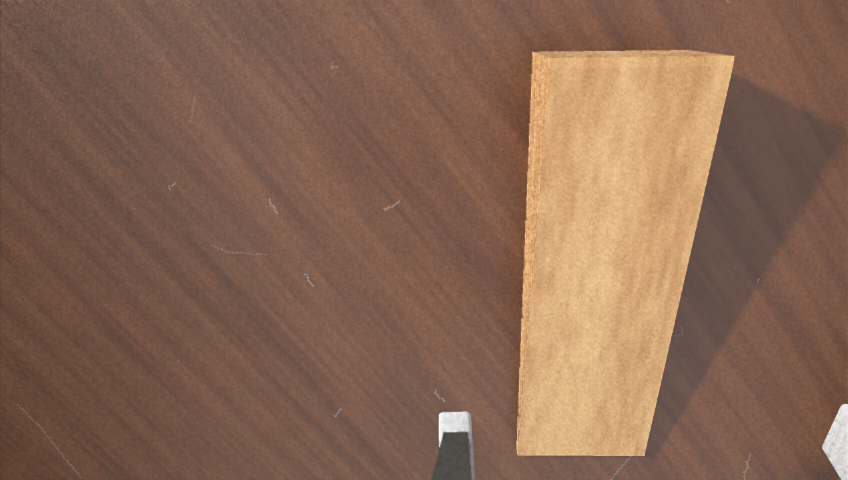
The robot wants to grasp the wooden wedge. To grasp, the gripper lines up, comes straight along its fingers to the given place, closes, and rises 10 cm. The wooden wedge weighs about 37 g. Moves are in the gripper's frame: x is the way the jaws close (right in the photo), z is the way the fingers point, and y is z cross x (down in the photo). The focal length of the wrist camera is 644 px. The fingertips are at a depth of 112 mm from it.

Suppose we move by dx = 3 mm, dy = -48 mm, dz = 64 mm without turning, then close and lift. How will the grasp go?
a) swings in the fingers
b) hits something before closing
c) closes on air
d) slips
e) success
e
